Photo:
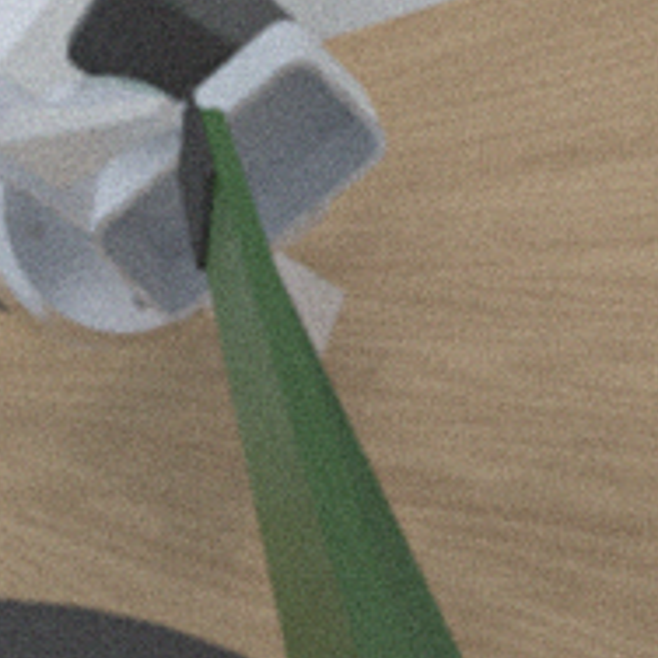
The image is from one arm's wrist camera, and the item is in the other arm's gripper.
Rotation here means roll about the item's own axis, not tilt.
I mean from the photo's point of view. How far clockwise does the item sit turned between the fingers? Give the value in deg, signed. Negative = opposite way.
13.4
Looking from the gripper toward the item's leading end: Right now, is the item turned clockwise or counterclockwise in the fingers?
Counterclockwise
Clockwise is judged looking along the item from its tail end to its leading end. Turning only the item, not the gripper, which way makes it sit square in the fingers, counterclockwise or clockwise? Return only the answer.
Clockwise
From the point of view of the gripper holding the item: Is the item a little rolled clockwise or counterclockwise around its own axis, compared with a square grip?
Counterclockwise
